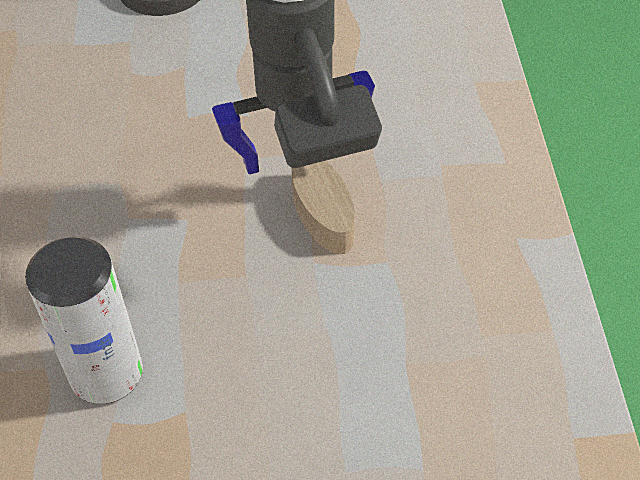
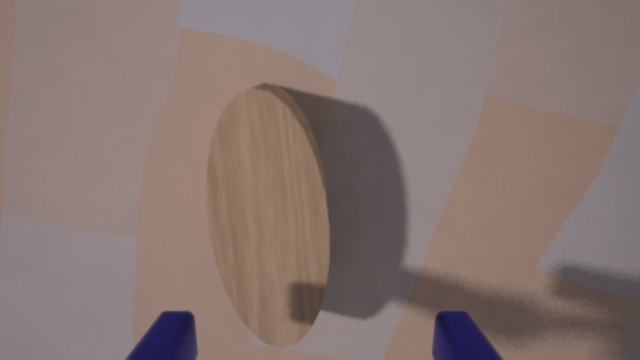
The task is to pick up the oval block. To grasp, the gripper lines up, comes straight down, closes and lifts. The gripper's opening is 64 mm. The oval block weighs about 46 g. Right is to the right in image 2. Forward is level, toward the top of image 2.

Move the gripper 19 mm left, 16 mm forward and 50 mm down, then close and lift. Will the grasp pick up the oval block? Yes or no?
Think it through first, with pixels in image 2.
Open fingertips: (178, 213) and (349, 214)
Their height above the table: 7 mm
Way in: clear.
The fingers overlap it by 21 mm from their tips.
Width at the pads: 38 mm
Once gripped, the pads press on it head-on.
Weight: about 46 g
Center of mass: (273, 214), 2 mm horizontally from the middle of where it's gripped
The pads can hold that.
Answer: Yes
